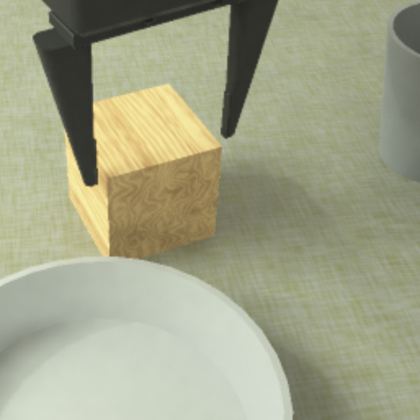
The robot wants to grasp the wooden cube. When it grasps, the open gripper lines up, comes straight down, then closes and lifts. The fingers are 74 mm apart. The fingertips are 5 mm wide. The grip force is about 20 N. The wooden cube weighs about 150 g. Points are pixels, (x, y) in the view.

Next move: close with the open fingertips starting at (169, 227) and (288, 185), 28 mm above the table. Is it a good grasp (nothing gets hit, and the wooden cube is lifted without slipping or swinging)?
No
